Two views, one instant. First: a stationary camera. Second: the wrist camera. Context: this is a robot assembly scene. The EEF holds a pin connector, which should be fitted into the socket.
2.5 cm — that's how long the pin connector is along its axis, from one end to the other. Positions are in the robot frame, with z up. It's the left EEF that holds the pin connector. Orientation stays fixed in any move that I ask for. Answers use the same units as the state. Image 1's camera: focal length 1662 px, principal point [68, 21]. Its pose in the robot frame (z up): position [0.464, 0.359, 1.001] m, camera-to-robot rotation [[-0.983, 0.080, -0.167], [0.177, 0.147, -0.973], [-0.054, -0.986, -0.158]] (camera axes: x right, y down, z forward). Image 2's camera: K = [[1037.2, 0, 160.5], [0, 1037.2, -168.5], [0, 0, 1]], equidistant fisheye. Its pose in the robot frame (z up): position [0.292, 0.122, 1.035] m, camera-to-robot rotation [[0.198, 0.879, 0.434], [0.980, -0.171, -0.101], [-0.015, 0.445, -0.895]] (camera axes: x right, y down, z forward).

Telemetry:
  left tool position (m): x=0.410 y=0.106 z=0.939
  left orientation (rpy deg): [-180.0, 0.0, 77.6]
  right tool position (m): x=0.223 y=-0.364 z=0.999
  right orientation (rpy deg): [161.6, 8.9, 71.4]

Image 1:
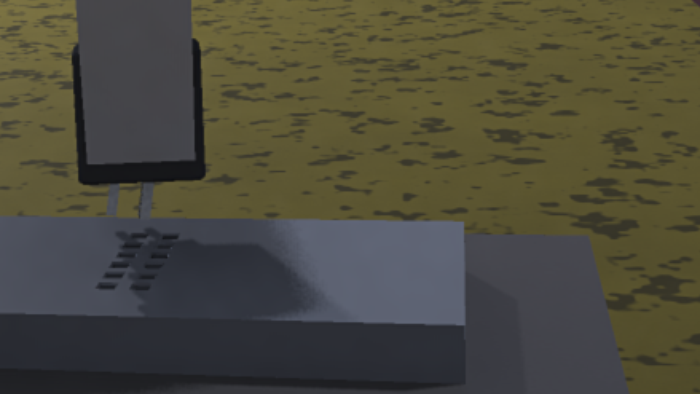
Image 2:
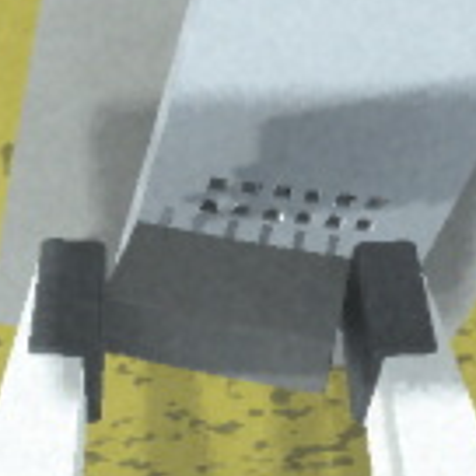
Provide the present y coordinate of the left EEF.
0.106
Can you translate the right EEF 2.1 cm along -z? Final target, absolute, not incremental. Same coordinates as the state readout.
x=0.223 y=-0.364 z=0.978
